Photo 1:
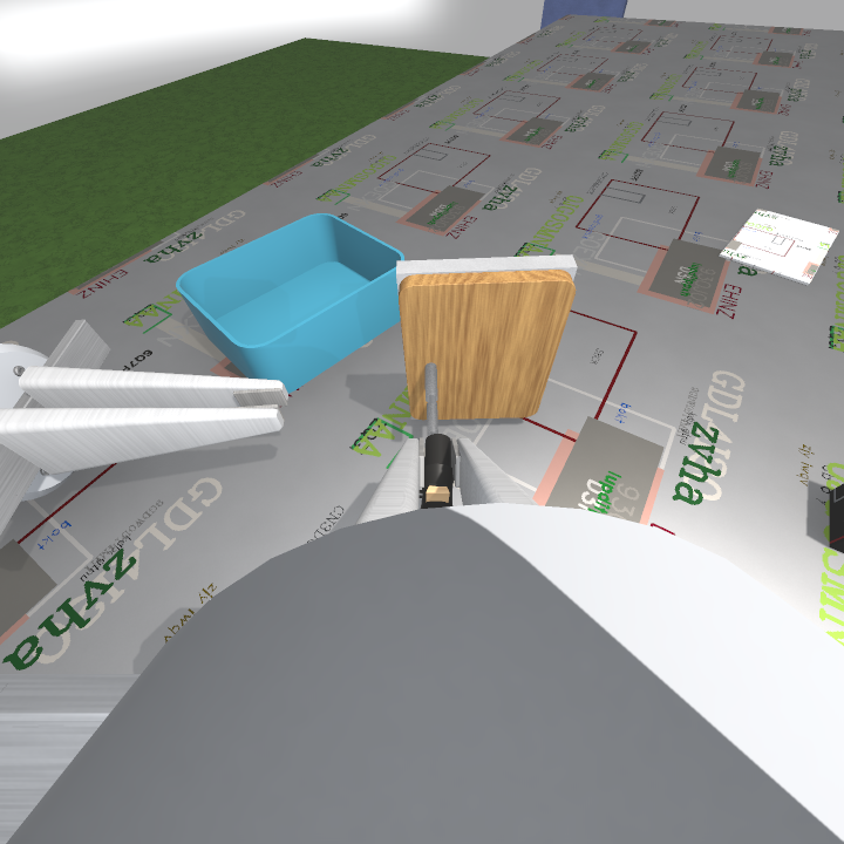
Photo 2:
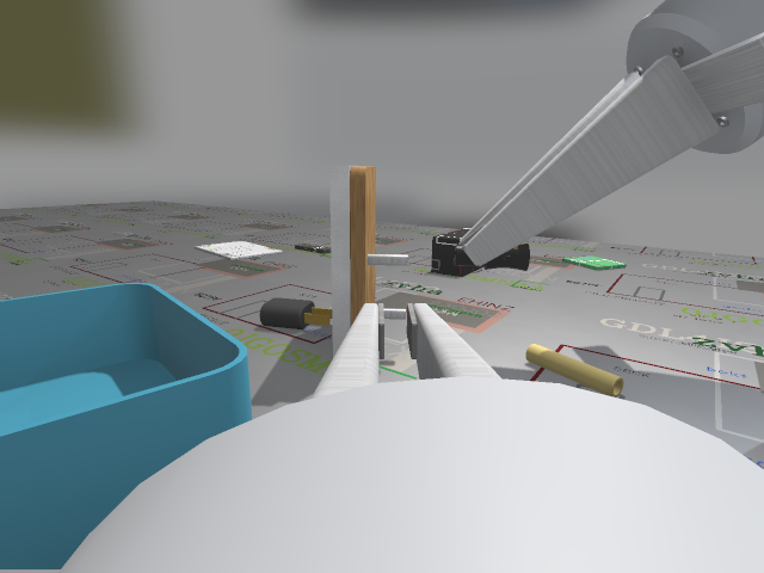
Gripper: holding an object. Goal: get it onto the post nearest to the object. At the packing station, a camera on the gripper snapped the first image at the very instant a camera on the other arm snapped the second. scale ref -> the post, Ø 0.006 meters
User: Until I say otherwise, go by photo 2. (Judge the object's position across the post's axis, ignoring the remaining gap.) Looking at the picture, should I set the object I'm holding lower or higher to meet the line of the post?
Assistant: lower

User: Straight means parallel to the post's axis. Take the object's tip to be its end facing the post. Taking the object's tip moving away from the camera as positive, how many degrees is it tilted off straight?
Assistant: 2°

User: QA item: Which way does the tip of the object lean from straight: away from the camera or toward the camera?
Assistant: The tip leans 2° away from the camera.

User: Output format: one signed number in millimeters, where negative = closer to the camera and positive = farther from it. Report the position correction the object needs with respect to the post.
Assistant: -2

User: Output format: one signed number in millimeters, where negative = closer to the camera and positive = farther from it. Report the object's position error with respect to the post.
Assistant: 2
